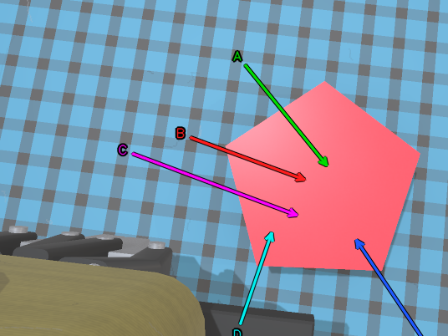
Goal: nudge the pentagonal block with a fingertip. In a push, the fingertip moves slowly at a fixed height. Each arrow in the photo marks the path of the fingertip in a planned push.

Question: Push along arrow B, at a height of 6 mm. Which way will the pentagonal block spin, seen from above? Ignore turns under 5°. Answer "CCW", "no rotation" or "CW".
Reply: no rotation
